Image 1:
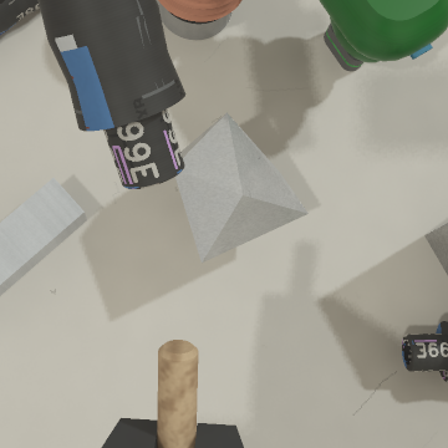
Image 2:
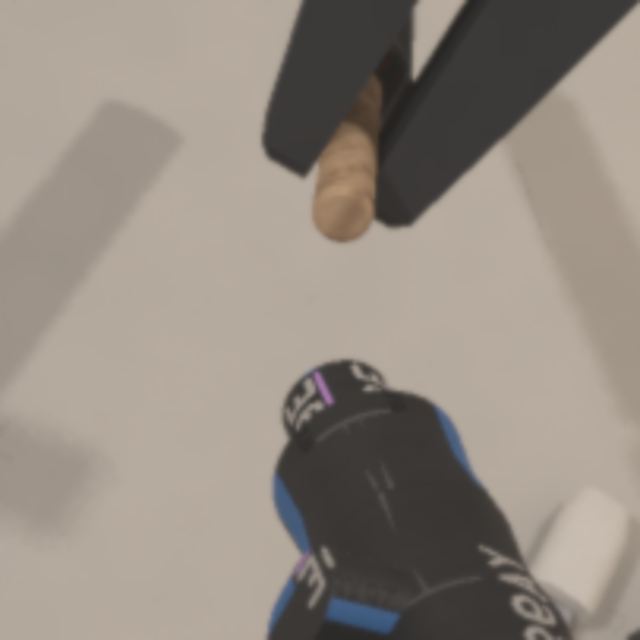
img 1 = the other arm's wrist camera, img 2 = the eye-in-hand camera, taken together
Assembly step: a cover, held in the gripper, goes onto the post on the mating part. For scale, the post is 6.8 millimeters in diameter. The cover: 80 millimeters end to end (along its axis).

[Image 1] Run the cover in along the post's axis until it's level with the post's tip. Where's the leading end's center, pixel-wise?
[152, 324]

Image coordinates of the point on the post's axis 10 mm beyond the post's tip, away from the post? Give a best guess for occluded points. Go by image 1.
[179, 291]

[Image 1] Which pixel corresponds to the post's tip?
[178, 346]

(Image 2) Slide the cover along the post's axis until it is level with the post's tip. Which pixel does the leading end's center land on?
[346, 295]

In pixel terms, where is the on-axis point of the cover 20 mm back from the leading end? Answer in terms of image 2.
[392, 521]

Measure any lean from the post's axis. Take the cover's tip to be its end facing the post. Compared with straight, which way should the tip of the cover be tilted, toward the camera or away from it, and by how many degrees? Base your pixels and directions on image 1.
Toward the camera, 2°

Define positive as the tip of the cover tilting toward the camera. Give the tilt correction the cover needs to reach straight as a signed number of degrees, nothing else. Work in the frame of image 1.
2

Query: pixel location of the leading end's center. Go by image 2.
[336, 406]

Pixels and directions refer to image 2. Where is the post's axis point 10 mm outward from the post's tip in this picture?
[338, 251]

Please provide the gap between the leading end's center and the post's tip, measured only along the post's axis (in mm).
27.4

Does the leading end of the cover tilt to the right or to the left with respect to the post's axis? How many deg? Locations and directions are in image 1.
18° right

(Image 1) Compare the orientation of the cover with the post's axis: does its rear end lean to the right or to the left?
left

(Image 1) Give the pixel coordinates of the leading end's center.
[154, 176]

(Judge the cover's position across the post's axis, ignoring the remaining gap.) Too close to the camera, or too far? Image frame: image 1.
Too far.

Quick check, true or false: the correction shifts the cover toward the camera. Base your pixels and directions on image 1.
True

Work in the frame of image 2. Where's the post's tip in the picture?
[342, 216]

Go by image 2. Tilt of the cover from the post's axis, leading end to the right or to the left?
left

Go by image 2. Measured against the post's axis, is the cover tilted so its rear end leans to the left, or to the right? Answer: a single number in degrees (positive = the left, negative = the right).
-18
